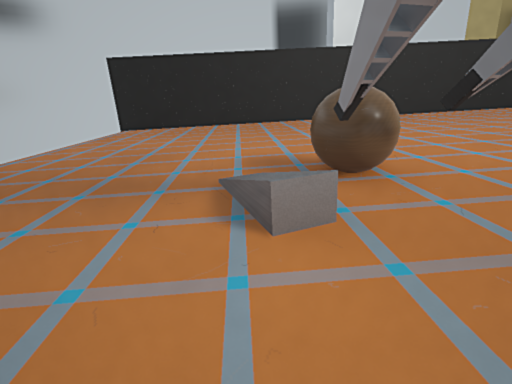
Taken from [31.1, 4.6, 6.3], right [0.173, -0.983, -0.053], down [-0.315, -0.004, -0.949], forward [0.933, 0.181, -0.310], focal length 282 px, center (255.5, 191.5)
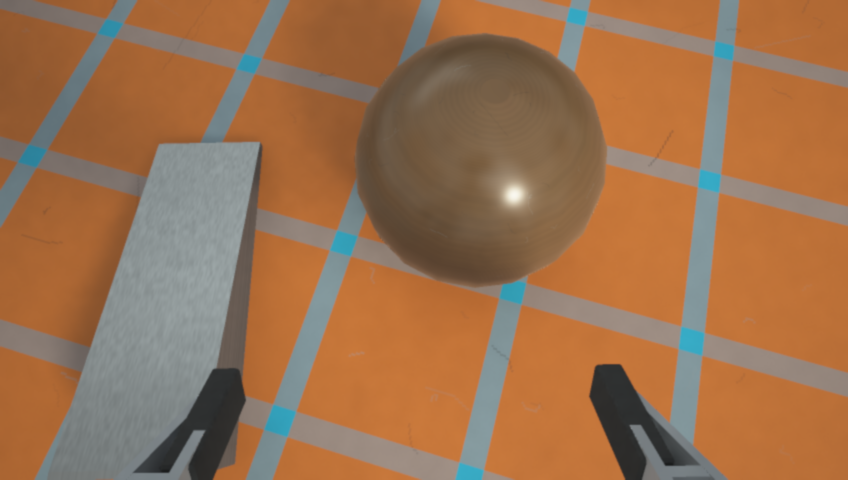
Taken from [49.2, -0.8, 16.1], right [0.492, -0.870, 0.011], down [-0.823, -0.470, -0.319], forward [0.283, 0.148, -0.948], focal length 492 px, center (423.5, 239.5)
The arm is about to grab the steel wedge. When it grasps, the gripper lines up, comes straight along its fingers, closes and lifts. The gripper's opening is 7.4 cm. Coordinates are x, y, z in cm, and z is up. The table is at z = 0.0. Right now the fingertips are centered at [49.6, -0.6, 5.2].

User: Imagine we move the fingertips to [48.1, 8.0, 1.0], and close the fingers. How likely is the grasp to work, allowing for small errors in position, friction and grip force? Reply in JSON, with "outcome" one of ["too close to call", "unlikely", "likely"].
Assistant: {"outcome": "likely"}

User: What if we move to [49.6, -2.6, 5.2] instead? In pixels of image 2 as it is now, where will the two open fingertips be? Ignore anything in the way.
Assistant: [325, 431] and [682, 427]

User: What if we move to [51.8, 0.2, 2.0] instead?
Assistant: [303, 304] and [559, 301]
